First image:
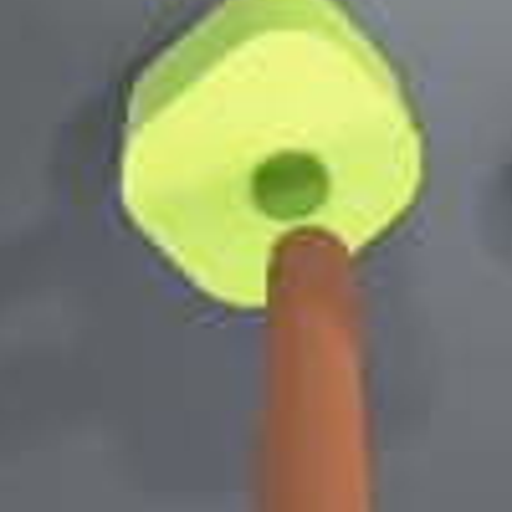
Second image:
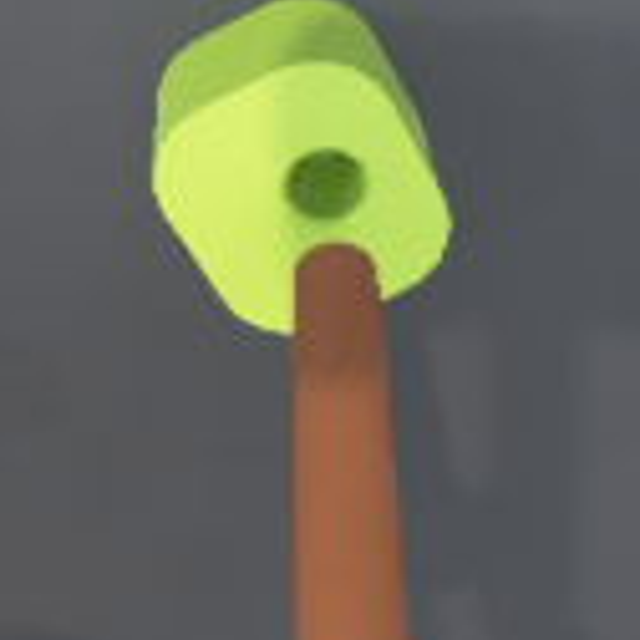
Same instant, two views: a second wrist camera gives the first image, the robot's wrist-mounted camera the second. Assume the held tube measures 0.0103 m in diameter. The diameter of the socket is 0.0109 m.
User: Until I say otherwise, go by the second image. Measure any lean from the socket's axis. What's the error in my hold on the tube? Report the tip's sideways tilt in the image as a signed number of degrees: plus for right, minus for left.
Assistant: 3.2°
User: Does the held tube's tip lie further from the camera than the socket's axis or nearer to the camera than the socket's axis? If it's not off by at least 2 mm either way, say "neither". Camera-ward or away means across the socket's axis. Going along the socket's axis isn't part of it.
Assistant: neither
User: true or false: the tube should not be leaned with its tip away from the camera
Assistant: false
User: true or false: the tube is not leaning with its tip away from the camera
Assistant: true
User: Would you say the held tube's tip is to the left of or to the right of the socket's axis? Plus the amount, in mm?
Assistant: left, 0.7 mm
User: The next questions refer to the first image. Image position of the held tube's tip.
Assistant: x=309, y=262
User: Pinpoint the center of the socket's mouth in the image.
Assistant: x=290, y=189
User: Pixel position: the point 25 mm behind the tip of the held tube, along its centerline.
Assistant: x=309, y=353
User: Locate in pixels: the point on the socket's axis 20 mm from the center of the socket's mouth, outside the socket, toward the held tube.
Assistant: x=300, y=250
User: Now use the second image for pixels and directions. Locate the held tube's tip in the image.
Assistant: x=335, y=276
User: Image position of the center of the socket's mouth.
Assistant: x=327, y=189
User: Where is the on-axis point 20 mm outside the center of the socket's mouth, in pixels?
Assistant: x=338, y=259
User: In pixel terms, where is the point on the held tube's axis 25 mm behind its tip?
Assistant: x=341, y=403
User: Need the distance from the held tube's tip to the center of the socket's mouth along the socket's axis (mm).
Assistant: 25.8 mm
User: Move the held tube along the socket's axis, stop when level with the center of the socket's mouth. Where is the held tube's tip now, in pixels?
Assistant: x=321, y=183
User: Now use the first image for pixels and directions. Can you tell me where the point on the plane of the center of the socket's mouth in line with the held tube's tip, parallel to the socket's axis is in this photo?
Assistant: x=295, y=183
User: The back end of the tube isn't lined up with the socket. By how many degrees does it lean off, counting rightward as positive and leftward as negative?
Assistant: -3.8°
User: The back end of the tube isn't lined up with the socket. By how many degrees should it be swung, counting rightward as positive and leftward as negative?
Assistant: +3.8°
